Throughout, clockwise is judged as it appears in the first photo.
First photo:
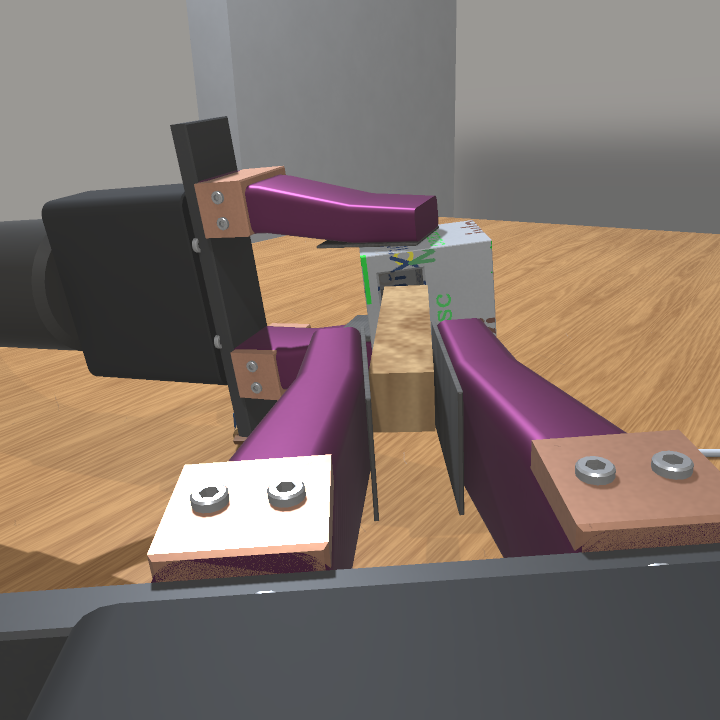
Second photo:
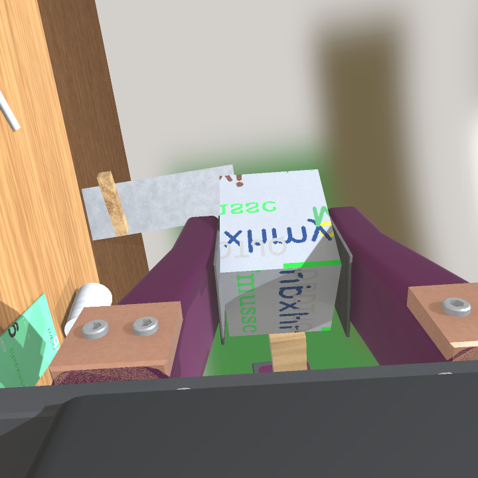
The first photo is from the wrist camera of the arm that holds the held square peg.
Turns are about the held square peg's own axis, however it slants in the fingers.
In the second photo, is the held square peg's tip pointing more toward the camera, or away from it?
Toward
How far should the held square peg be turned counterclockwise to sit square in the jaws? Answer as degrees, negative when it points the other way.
0
